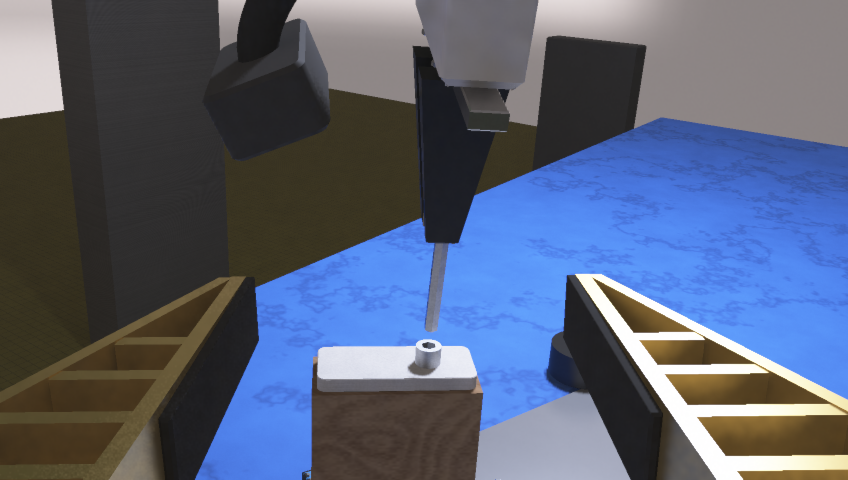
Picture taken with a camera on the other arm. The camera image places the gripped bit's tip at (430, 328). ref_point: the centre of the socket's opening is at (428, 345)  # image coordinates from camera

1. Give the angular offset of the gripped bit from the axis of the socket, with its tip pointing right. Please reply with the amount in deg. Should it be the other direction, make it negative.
-3

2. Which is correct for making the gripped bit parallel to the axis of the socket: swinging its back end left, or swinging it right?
Left

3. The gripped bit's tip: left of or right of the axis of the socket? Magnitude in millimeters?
0.4 mm right

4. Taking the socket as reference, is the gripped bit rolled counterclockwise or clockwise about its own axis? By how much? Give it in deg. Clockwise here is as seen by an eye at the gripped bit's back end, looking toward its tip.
Unclear from this view: probably between 24 degrees clockwise and 9 degrees counterclockwise. I'd look again from closer, or from another side.

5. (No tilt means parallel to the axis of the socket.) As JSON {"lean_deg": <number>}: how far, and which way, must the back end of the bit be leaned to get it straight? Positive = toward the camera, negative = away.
{"lean_deg": -11}

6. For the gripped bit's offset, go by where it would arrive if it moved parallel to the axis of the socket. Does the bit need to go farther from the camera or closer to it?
Farther from the camera, by 2.3 mm.

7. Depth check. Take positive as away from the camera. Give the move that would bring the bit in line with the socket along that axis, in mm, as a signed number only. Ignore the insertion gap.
+2.3

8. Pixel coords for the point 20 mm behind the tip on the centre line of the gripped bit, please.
(435, 290)

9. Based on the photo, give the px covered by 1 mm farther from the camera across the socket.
1.1

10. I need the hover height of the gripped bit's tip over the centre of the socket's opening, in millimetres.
9.2

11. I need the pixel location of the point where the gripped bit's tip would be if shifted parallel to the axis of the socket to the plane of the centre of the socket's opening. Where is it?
(429, 348)

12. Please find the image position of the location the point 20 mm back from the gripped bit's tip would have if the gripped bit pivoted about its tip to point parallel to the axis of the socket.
(433, 285)

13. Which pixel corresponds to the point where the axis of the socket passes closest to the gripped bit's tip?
(429, 326)

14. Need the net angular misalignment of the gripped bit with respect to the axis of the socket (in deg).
11
